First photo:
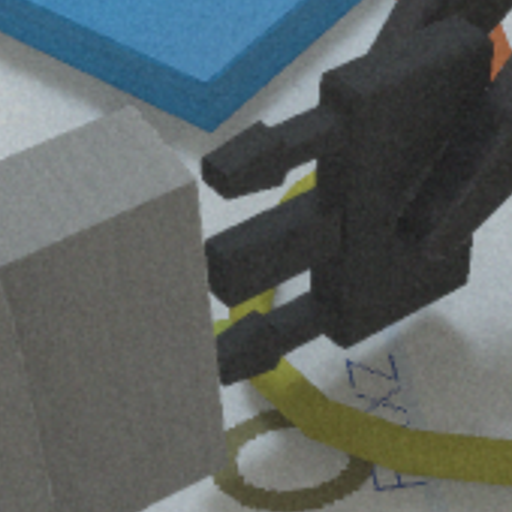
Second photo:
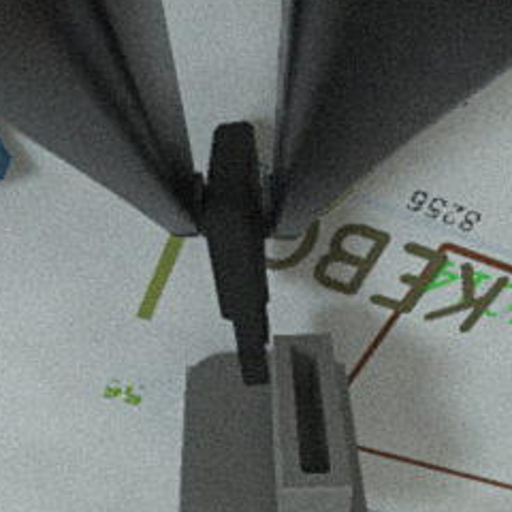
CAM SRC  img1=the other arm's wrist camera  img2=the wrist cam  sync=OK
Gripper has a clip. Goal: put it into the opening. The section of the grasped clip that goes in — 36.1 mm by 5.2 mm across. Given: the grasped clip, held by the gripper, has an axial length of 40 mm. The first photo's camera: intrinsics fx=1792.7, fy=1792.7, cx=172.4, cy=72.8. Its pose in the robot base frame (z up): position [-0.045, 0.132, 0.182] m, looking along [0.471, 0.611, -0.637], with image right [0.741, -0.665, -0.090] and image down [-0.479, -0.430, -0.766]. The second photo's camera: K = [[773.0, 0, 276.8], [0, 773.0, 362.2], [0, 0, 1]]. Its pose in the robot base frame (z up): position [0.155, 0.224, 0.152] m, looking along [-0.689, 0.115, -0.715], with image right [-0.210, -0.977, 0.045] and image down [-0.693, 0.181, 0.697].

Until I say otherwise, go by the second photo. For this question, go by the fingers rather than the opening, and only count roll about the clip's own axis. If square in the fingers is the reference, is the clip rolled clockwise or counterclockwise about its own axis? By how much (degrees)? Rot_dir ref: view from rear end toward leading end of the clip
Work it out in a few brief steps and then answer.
Across its leading end, its midline runs from (245, 338) to (269, 335)
Square in the fingers, that would run from (245, 338) to (269, 335)
So it's rolled about 0°
Final answer: 0°
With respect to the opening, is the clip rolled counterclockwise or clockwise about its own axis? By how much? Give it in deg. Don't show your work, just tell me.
2° clockwise
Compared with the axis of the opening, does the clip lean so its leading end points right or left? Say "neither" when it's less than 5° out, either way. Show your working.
Leading end at (257, 337)
30 mm back along its center line: (237, 209)
If it were straight, that would be at (257, 218)
The difference has a component of 21.8 px left
At about 5.32 px/mm, that's 21.8 / 5.32 = 4.1 mm
Its rear end leans asin(4.1 / 30) = 8° that way, so its leading end points right
Final answer: right
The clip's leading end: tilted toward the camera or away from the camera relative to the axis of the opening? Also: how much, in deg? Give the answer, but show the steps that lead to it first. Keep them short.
If it were straight, the clip would be seen about 48° from end-on
It's seen about 55° from end-on
Its rear end leans 55 - 48 = 7° away from the camera, so its leading end points toward the camera
Final answer: 7° toward
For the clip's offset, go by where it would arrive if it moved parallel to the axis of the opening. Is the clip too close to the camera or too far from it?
Too far
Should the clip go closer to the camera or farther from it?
Closer
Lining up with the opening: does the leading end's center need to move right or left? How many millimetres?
11.4 mm right
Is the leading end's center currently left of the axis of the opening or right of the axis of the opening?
left
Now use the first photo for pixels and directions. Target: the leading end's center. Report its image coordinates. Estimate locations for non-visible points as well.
(214, 276)
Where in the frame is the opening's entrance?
(184, 293)
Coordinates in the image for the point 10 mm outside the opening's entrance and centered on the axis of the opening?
(264, 256)
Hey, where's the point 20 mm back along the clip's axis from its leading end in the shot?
(344, 211)
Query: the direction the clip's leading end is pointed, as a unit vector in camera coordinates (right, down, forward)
[-0.81, 0.34, -0.48]
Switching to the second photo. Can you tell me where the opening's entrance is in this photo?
(308, 403)
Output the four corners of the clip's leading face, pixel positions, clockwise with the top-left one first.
(247, 296), (269, 294), (269, 384), (243, 386)
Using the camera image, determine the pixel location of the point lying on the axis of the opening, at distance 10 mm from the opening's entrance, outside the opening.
(311, 369)
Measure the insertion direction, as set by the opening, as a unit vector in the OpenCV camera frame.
[-0.02, 0.72, 0.70]
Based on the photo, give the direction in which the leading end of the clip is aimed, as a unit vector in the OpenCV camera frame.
[0.11, 0.79, 0.61]
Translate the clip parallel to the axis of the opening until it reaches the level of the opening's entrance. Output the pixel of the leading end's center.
(257, 366)
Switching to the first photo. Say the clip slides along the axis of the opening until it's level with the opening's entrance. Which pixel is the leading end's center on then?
(149, 306)
